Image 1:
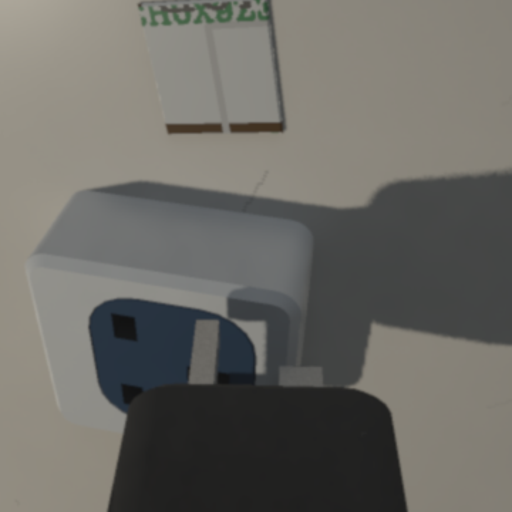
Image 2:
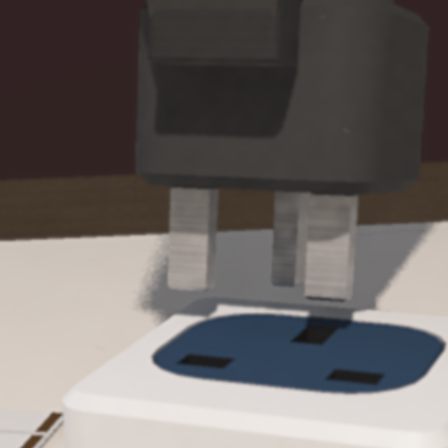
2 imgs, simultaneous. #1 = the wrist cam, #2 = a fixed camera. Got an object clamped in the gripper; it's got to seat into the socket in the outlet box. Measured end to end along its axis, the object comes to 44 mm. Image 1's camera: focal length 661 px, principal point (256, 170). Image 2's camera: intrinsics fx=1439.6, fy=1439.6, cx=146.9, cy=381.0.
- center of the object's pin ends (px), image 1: (260, 370)
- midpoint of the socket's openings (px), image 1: (172, 371)
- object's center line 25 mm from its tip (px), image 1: (257, 499)
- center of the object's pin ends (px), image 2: (276, 288)
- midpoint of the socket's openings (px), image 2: (299, 349)
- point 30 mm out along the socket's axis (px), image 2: (300, 144)
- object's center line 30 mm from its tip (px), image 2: (285, 96)
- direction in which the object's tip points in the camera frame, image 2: [-0.03, 0.98, 0.17]
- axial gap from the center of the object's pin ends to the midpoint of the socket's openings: 4 mm
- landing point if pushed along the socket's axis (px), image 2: (276, 310)
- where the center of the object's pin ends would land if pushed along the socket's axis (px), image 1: (263, 355)
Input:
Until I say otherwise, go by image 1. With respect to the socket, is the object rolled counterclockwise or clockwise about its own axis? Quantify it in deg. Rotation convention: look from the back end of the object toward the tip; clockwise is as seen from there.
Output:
counterclockwise, 1°
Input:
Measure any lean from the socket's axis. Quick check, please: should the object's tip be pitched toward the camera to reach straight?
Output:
Yes
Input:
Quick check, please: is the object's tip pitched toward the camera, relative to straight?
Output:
No
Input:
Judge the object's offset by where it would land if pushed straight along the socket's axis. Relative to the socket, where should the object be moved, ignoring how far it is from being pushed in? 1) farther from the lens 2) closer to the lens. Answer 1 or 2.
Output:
1
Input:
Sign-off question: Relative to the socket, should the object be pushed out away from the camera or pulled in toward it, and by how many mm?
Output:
Out away from the camera, 13 mm
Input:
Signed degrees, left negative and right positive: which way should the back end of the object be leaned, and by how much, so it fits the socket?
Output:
-9°
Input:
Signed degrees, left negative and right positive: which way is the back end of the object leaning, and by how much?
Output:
+9°
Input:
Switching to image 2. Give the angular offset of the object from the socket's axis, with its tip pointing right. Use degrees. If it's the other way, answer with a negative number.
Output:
-3
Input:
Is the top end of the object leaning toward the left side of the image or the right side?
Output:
Right side
